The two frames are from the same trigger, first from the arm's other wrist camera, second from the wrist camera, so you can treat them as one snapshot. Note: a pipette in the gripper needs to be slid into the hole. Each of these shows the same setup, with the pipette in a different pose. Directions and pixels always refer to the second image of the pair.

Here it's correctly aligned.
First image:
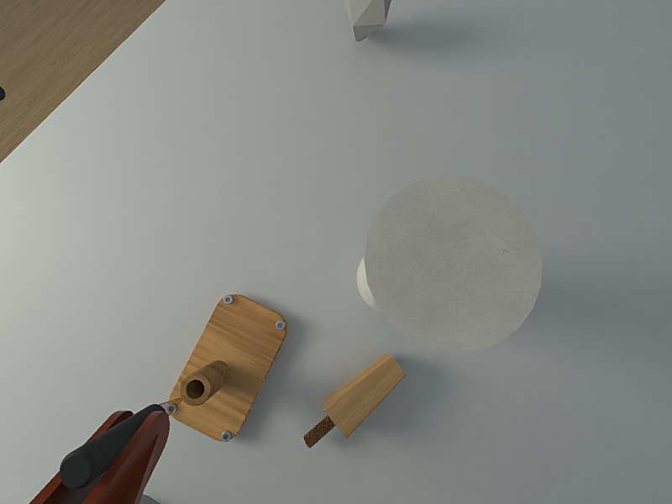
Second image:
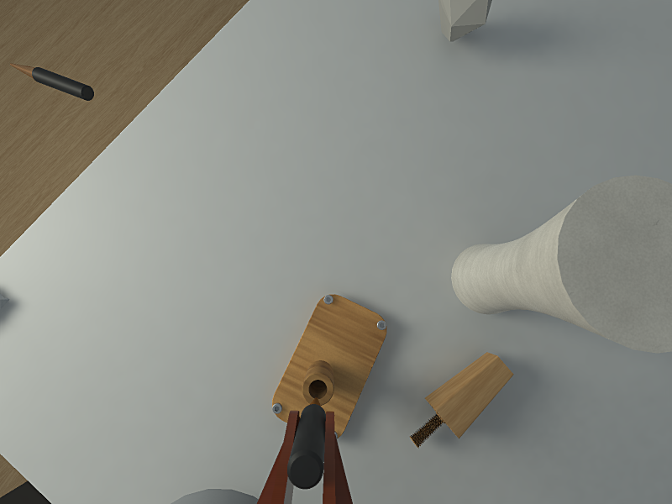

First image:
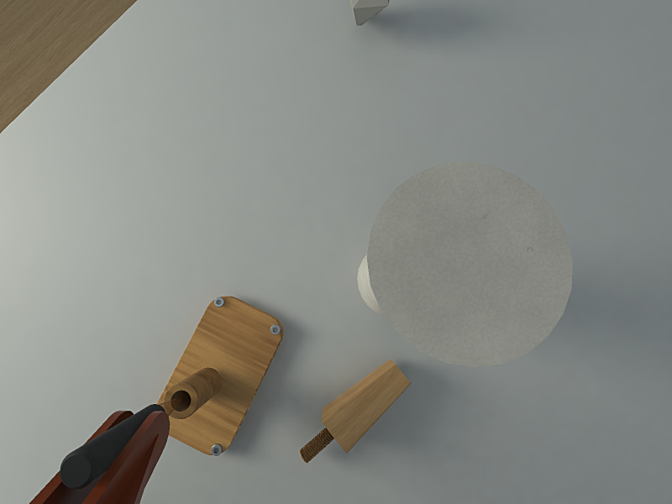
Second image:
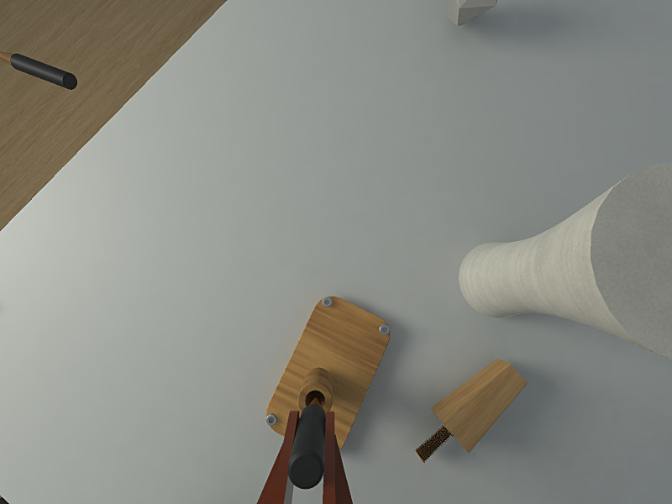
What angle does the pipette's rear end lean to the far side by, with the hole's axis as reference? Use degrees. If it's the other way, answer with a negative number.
-0.1
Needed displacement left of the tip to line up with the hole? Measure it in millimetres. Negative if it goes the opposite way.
0.2
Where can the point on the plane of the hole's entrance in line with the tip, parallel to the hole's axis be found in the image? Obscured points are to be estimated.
[316, 398]
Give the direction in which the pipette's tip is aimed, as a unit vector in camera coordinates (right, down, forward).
[-0.02, 0.14, 0.99]
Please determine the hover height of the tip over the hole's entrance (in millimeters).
2.0
